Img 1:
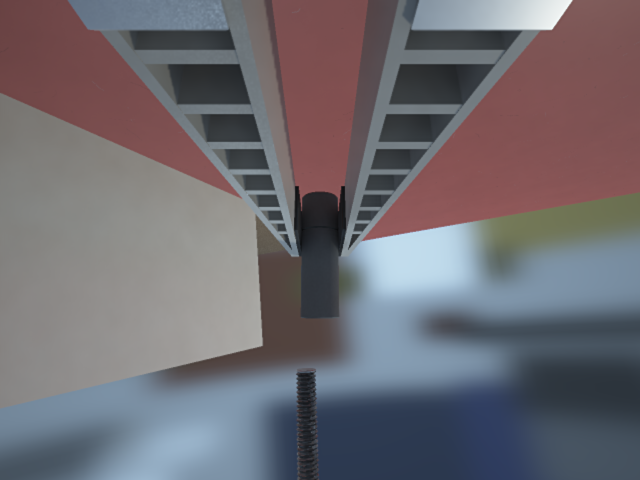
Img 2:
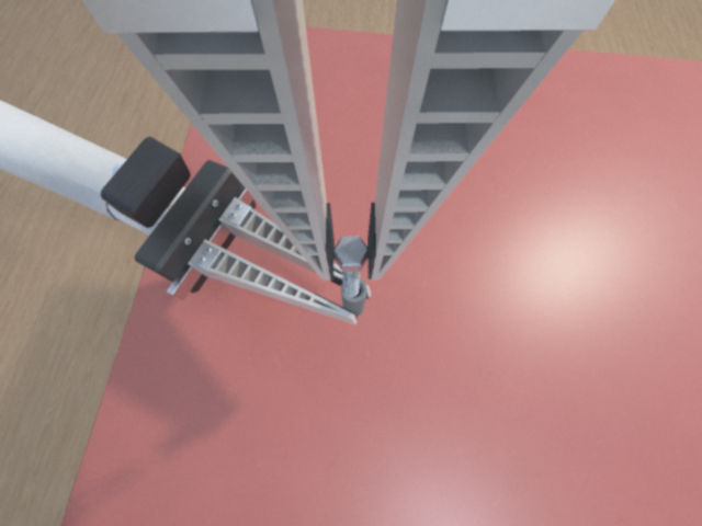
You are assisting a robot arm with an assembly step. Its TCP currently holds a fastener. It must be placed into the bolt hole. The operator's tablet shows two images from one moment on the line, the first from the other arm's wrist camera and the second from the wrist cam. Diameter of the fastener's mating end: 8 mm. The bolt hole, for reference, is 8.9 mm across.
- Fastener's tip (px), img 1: (305, 369)
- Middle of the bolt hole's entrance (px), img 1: (319, 317)
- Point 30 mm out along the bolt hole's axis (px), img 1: (319, 399)
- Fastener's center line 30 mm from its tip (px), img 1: (307, 455)
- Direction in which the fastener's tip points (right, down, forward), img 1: [-0.03, -0.97, 0.22]
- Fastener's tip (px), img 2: (351, 290)
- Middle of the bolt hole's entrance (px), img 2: (354, 289)
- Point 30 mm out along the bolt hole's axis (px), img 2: (354, 274)
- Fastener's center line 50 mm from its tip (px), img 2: (351, 255)
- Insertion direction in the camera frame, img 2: [0.00, 0.31, 0.95]
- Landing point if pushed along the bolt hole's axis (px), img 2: (351, 298)
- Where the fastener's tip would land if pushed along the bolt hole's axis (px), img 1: (306, 317)
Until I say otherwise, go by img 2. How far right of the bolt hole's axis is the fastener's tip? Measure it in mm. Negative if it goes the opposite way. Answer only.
-2
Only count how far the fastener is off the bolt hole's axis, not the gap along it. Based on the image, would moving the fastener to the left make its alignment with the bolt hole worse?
Yes
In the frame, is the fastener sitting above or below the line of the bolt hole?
Below
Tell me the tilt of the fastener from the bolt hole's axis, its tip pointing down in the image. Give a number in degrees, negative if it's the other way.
+1.9
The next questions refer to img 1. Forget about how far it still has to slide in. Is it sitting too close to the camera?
No
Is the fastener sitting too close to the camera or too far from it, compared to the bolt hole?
Too far
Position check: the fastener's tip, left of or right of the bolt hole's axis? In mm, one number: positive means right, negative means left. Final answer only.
-5
